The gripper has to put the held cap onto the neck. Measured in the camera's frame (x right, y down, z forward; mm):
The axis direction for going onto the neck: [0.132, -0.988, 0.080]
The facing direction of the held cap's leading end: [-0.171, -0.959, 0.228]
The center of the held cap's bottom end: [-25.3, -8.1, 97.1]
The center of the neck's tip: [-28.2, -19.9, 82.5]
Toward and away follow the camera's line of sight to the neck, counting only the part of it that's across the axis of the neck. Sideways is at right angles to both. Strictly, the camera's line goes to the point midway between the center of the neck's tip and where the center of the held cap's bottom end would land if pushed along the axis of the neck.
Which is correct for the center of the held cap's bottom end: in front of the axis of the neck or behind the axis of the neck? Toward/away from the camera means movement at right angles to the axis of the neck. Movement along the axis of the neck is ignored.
Behind
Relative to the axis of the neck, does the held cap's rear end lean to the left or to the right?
Right
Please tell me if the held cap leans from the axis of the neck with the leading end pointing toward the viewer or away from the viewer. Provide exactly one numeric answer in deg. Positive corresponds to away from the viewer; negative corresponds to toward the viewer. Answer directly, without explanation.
+14.0
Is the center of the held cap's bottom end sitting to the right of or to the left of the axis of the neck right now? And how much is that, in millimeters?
Right, 8.9 mm
